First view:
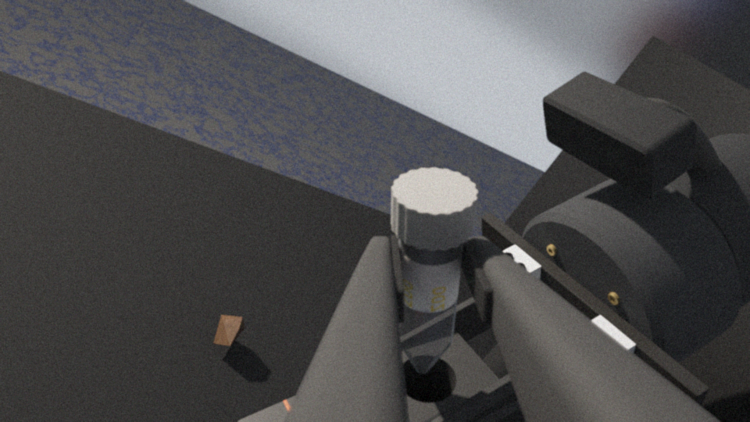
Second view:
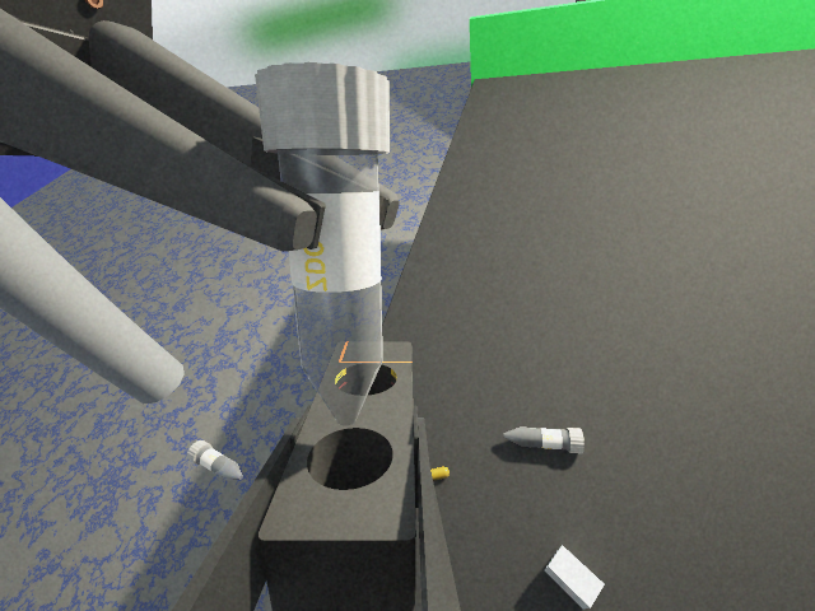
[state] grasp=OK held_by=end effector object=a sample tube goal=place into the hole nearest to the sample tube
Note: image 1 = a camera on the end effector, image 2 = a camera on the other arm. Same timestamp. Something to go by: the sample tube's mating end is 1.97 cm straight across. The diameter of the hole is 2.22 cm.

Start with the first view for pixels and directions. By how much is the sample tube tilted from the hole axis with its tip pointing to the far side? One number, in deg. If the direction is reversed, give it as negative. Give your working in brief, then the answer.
Tip at (422, 368)
50 mm back along its center line: (429, 262)
If it were straight, that would be at (429, 262)
The difference has a component of 0.0 px to the near side
At about 2.06 px/mm, that's 0.0 / 2.06 = 0.0 mm
Its tail end leans asin(0.0 / 50) = 0° that way
Answer: 0

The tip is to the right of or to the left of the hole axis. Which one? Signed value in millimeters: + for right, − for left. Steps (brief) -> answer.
Tip at (422, 368), hole at (426, 378)
Gap along the axis ≈ 8.7 mm
Pushed straight in, it lands at (420, 383)
Its miss has a component of 5.6 px left
Scale that way ≈ 2.69 px/mm
Offset = 5.6 / 2.69 = 2.1 mm
Answer: -2.1

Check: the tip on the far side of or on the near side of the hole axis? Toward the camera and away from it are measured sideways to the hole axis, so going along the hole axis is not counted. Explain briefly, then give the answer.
The first view: tip at (422, 368), hole at (426, 378)
The second view: tip at (346, 419), hole at (350, 455)
Let g be the gap along the axis, d the offset away from the first view's camera, and s the offset to the right in the first view
s ≈ -2.1 mm
In the first view it looks 3.2 mm out along the axis: 0.63 g + 0.78 d + 0.01 s = 3.2
In the second view it looks 8.8 mm out along the axis: 0.75 g - 0.49 d - 0.45 s = 8.8
Solving: g = 8.6 mm, d = -2.8 mm
Answer: near side
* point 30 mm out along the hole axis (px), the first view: (431, 321)
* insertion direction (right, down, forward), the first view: [0.00, 0.82, 0.57]
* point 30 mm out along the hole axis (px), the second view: (343, 352)
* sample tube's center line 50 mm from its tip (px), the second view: (333, 226)
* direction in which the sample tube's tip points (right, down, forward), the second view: [0.00, 0.94, 0.34]
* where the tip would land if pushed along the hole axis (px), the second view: (348, 446)
